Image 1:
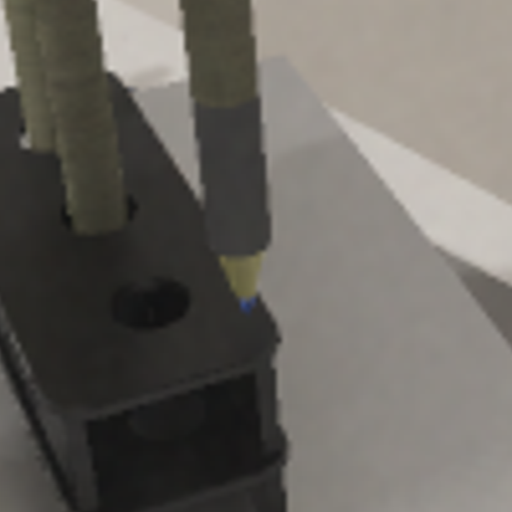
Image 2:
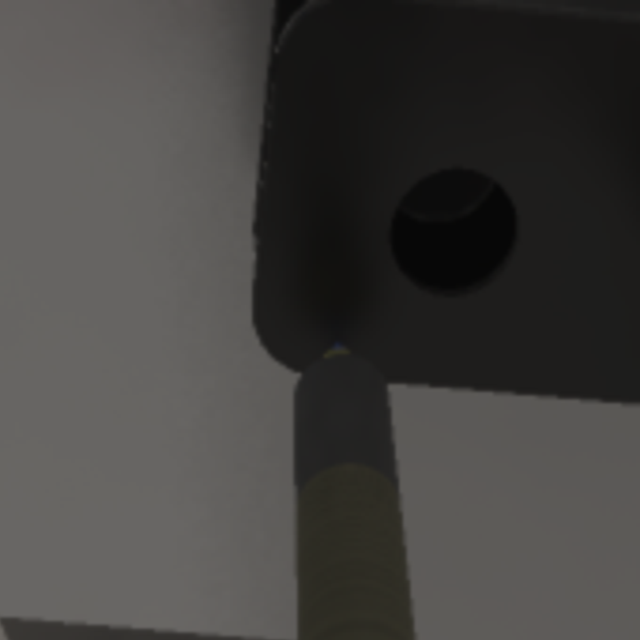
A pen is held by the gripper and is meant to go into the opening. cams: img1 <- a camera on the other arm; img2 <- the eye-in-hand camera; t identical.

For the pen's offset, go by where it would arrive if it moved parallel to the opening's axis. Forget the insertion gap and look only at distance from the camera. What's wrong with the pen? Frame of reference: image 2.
Too far from the camera.
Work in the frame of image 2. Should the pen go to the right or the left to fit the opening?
It should go to the right.
